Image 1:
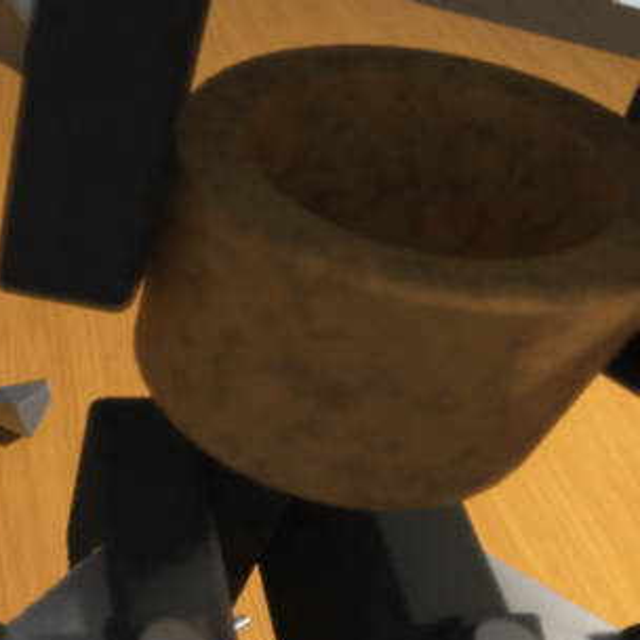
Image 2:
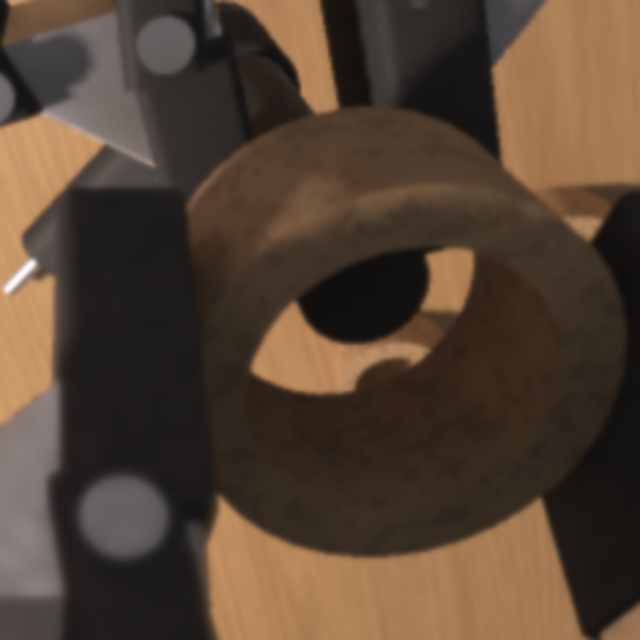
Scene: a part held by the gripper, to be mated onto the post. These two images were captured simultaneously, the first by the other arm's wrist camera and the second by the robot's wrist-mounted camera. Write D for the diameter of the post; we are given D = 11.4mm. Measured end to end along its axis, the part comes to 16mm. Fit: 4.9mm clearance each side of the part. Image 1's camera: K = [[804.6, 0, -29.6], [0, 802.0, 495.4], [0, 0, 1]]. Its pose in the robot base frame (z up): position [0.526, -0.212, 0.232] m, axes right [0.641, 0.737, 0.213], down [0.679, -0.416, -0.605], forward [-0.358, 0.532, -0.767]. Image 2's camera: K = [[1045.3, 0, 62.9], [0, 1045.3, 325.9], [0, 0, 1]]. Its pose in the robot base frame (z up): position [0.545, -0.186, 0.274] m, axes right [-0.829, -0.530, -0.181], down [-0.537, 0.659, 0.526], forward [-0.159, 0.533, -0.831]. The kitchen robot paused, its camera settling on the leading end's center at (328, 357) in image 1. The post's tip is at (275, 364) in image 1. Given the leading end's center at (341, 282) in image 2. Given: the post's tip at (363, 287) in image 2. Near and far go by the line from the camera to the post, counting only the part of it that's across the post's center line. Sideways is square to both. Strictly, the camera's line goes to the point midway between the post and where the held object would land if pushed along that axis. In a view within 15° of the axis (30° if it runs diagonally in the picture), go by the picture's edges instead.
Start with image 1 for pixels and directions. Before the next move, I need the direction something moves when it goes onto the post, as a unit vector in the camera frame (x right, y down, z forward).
[0.00, 0.61, 0.79]

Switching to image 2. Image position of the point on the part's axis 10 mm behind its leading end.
(376, 343)

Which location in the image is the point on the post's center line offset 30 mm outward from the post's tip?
(499, 508)

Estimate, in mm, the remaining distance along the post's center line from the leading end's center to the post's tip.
3.4 mm

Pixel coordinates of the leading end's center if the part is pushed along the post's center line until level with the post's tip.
(331, 265)

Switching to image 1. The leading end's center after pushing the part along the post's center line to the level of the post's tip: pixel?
(313, 390)

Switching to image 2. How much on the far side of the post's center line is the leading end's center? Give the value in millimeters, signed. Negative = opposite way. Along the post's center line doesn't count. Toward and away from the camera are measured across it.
-3.5

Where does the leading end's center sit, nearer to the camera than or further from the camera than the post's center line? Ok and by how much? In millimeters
3.5 mm nearer

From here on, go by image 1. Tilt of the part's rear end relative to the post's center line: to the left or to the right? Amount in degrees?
0.0 degrees
